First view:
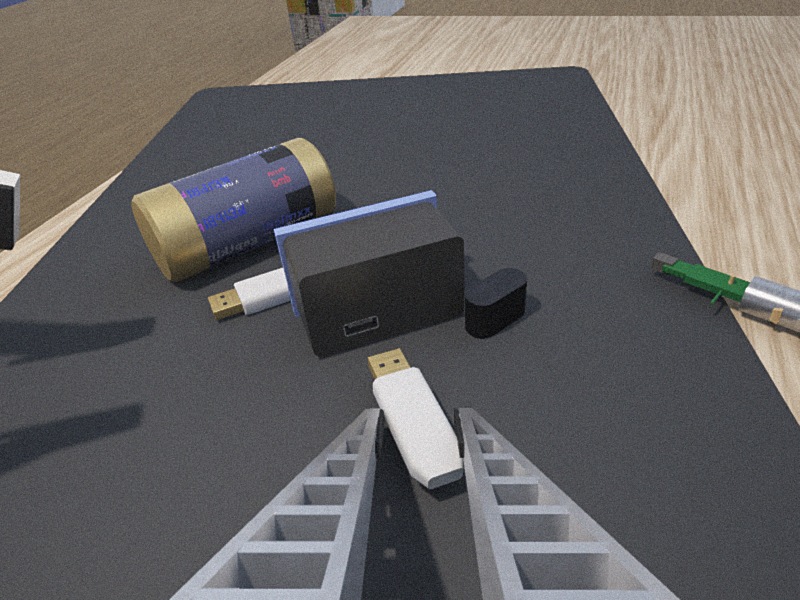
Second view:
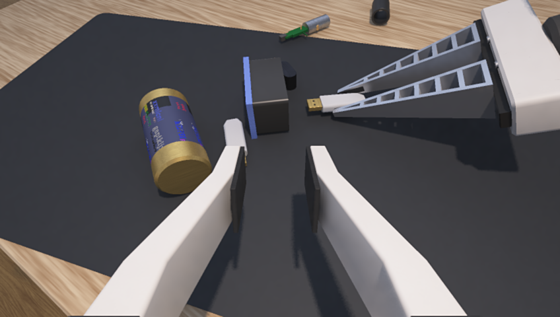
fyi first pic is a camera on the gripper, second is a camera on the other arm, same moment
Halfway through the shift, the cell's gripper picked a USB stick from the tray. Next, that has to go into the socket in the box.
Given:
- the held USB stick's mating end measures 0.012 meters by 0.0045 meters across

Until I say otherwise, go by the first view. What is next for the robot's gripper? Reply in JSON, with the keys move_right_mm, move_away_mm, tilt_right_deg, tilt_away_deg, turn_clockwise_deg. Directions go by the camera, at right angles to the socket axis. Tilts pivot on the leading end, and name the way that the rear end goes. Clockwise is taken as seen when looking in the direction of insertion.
{"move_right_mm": -2.4, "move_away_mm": 0.1, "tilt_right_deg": 0, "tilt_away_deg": -2, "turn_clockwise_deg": -2}
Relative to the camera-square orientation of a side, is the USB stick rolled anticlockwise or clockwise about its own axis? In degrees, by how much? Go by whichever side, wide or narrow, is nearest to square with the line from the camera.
Clockwise, 16 deg
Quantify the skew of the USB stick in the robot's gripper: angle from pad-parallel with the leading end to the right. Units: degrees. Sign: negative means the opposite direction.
-22
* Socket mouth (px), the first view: [361, 326]
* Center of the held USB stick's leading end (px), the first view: [384, 356]
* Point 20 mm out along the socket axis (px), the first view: [378, 360]
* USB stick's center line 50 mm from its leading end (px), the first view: [441, 471]
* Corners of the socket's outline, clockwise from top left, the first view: [344, 325], [376, 316], [377, 326], [346, 336]
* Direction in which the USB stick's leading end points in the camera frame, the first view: [-0.35, -0.59, 0.73]
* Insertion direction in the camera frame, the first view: [-0.34, -0.56, 0.76]
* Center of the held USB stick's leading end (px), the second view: [307, 105]
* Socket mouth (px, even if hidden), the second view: [286, 110]
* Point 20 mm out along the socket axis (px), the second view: [308, 107]
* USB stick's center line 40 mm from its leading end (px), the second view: [350, 101]
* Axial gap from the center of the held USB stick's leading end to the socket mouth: 20 mm
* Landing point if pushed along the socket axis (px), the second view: [286, 107]
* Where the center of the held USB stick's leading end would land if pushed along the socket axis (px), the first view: [367, 323]
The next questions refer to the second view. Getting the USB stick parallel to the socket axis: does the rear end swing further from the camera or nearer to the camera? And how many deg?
Nearer, 2 deg
